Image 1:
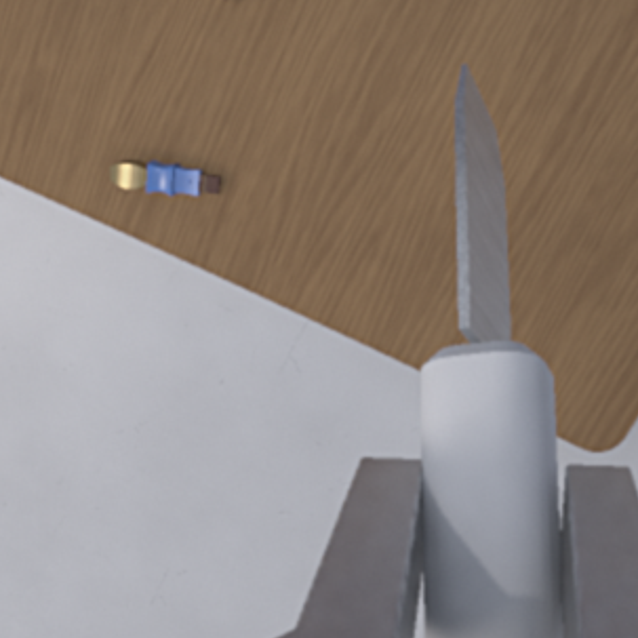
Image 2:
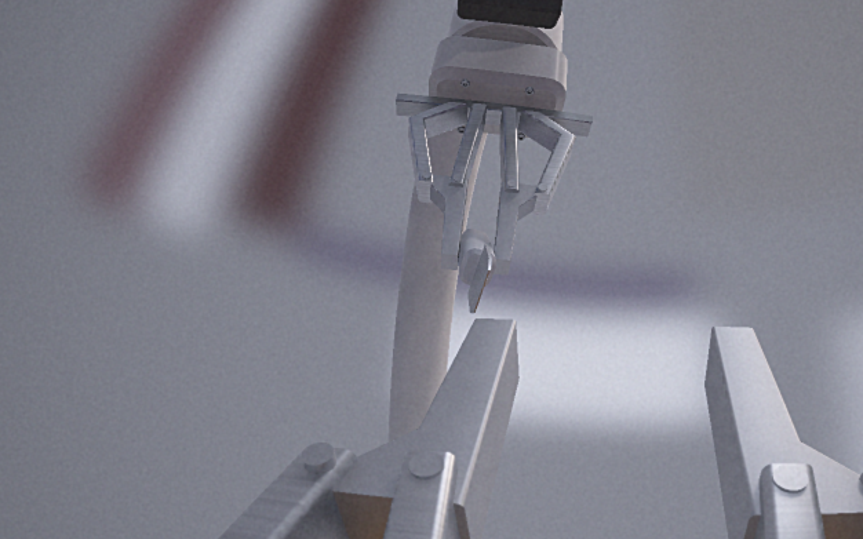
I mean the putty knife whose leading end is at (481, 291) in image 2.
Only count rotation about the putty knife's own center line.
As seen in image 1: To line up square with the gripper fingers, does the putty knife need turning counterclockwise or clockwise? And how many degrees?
clockwise, 13 degrees
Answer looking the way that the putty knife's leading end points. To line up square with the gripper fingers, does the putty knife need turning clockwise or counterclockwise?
clockwise
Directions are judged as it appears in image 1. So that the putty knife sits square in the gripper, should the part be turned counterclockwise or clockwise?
clockwise
